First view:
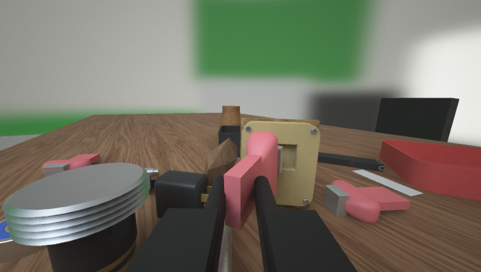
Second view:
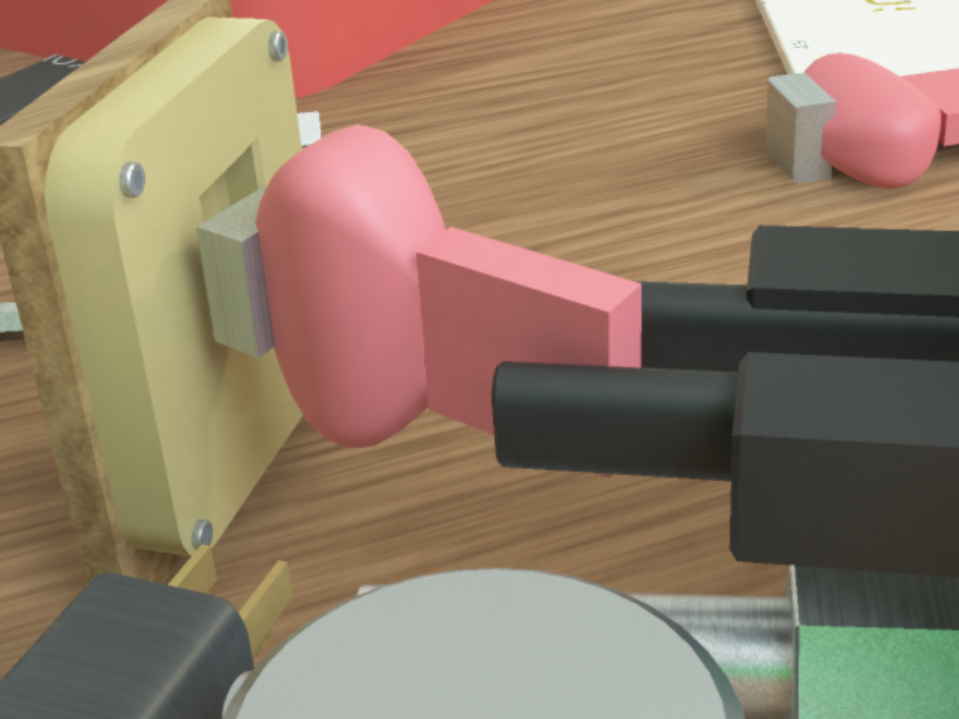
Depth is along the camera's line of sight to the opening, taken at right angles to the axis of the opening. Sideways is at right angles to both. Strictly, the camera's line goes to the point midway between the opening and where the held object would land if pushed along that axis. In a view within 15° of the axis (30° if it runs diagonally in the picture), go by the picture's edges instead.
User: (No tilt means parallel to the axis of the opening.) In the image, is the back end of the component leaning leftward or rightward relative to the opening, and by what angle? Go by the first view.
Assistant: Leftward, 18.0°
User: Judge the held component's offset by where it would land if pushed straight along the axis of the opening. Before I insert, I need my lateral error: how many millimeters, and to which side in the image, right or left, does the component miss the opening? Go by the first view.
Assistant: 10 mm, left
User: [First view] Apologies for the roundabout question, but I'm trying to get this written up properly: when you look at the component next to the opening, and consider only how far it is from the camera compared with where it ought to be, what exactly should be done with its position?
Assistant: Move it farther from the camera
